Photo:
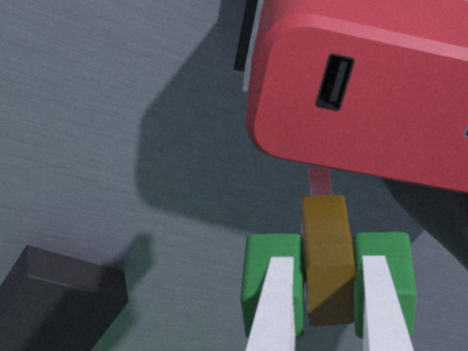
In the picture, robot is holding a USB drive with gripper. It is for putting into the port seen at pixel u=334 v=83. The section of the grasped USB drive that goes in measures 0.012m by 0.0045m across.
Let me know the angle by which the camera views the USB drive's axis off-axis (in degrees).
33°
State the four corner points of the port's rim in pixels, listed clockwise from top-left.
x=330, y=54, x=353, y=59, x=338, y=109, x=316, y=105
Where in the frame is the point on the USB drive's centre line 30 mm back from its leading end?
x=329, y=283
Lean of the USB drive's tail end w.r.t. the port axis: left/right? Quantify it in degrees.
right, 3°
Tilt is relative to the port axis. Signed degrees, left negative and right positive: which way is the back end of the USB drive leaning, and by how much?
+3°
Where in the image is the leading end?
x=319, y=191
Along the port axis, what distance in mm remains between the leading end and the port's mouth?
13.0 mm
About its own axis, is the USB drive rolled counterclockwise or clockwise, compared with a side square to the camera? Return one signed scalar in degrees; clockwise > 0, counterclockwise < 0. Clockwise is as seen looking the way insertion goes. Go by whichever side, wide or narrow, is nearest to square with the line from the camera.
+4
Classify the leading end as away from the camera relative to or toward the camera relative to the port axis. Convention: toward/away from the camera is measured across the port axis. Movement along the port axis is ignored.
away
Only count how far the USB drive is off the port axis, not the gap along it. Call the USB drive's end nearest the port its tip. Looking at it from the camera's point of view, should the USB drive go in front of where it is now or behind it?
front
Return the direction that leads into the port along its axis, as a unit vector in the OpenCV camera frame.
[-0.04, -0.65, 0.76]
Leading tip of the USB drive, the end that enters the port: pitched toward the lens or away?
Away
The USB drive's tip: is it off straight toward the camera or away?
Away, by 5°.
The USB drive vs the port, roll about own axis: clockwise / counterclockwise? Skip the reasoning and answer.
counterclockwise
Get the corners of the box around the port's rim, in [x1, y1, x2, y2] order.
[316, 54, 353, 109]
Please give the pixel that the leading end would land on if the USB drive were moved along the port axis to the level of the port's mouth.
x=317, y=156
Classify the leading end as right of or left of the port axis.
left
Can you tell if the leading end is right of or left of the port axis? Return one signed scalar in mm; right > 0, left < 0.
-4.6
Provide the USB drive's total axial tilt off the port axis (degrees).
5°
